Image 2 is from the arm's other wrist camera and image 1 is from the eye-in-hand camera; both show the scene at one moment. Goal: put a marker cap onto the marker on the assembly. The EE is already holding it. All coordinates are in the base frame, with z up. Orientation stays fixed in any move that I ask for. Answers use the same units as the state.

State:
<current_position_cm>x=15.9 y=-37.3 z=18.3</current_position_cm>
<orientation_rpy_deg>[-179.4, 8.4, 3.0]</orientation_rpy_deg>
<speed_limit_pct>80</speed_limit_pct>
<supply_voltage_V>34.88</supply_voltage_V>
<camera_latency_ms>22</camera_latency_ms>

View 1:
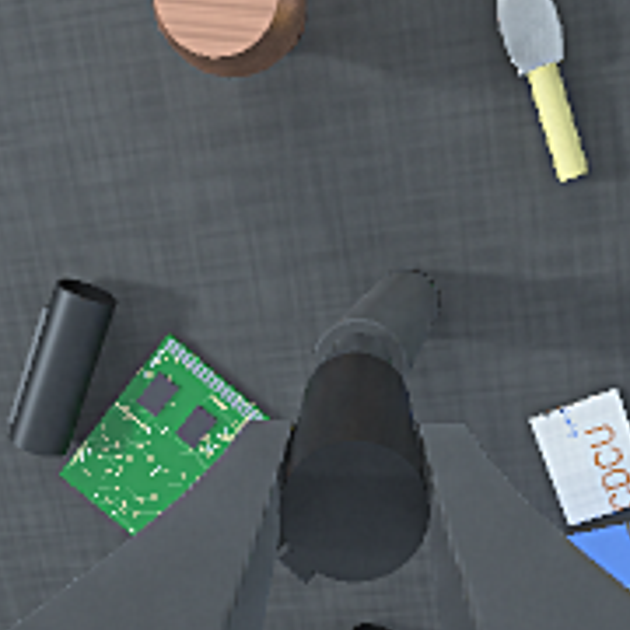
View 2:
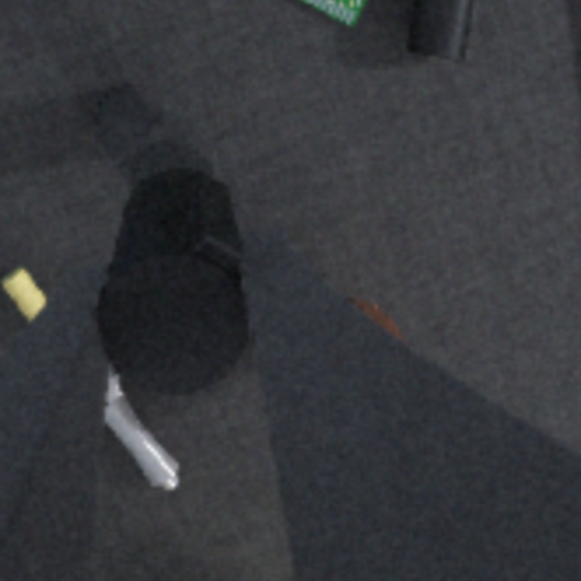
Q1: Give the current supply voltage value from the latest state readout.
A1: 34.88 V
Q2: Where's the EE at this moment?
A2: x=15.9 y=-37.3 z=18.3
